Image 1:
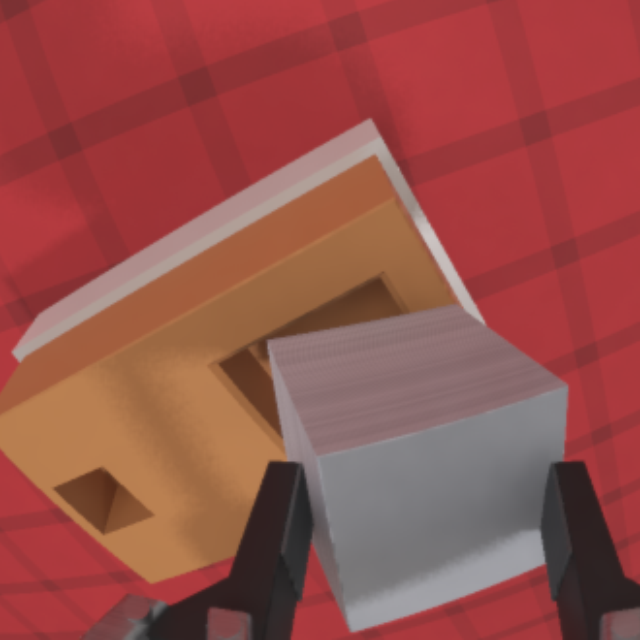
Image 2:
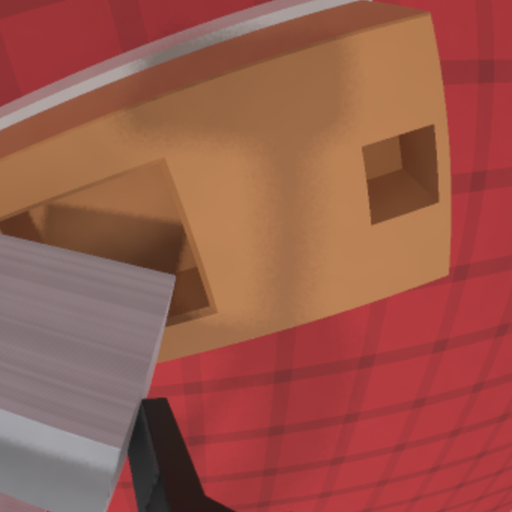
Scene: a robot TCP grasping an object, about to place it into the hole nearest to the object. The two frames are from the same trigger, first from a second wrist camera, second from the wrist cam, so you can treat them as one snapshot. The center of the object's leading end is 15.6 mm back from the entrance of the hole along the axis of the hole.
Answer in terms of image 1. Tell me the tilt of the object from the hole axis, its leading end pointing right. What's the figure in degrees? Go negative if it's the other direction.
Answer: -13
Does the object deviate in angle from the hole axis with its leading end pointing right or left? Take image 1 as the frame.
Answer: left
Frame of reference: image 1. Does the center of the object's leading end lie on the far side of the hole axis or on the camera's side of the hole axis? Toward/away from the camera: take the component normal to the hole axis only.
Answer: camera's side
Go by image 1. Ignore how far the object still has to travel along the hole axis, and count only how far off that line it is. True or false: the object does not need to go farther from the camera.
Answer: False
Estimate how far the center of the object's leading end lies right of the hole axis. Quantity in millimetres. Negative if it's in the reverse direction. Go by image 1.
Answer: +6.6
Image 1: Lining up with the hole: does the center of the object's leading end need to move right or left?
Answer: left
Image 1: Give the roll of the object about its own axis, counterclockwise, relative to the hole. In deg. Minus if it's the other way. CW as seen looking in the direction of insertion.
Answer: -27
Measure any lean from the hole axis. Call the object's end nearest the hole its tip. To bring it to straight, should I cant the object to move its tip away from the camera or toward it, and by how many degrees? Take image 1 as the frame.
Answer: Tip toward the camera, 6°
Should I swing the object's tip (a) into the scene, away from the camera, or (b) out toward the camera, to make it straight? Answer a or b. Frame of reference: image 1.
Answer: b
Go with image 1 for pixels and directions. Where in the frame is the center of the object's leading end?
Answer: (373, 406)
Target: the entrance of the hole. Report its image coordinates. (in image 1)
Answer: (345, 392)
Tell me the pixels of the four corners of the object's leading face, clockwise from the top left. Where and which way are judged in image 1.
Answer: (266, 339), (455, 303), (460, 455), (295, 499)
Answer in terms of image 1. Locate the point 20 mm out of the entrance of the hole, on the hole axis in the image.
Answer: (352, 439)
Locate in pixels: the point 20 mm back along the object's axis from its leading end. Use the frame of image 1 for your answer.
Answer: (402, 447)
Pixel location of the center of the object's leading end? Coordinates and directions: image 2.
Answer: (80, 317)
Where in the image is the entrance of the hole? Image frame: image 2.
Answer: (107, 269)
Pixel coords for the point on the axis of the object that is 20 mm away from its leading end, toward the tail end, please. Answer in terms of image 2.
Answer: (54, 371)
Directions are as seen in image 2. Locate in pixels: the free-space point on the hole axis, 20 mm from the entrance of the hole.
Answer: (102, 311)
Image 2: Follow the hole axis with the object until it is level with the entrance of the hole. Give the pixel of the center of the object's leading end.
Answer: (86, 285)
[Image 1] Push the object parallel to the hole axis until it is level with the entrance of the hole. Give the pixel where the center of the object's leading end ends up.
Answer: (366, 371)
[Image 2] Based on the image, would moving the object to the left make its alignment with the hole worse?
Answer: Yes
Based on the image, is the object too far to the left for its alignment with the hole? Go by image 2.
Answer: Yes
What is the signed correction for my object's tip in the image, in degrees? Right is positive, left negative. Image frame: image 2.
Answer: -12°
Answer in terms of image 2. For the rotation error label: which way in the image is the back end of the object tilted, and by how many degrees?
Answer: Left, 12°
